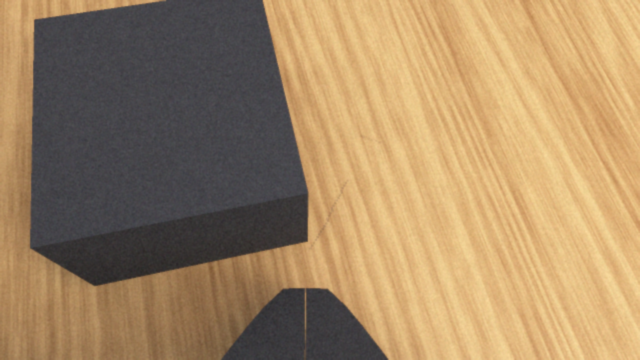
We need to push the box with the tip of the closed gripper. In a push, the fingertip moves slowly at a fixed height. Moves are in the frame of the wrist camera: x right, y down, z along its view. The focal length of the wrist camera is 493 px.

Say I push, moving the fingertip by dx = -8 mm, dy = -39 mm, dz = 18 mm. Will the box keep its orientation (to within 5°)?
No
